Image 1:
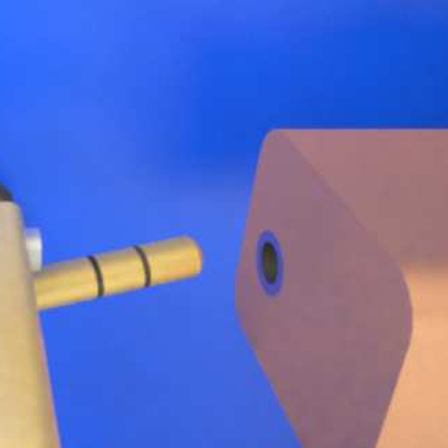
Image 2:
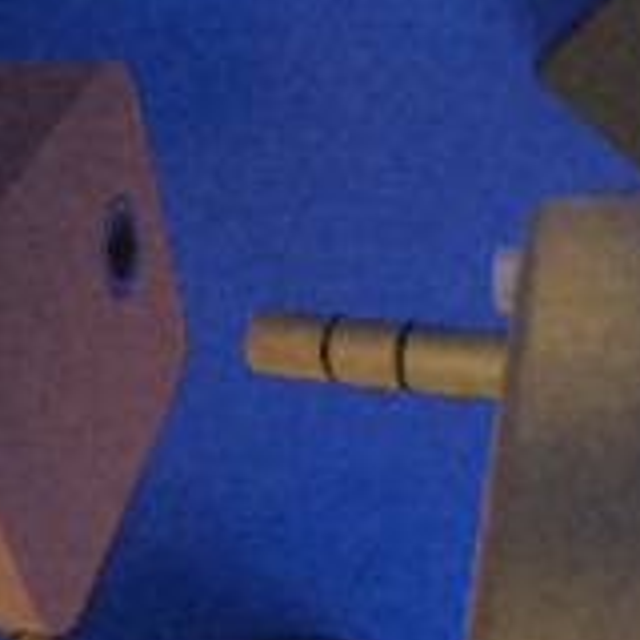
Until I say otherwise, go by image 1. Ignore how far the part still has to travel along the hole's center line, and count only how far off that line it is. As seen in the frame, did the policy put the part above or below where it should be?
Above
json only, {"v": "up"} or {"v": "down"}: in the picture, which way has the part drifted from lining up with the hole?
{"v": "up"}
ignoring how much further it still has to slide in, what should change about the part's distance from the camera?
make it farther
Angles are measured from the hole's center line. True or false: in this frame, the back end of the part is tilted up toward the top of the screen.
False
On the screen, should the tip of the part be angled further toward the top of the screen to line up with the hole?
No
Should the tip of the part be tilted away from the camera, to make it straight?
No
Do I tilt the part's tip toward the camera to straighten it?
Yes.
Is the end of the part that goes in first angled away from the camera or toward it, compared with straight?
away
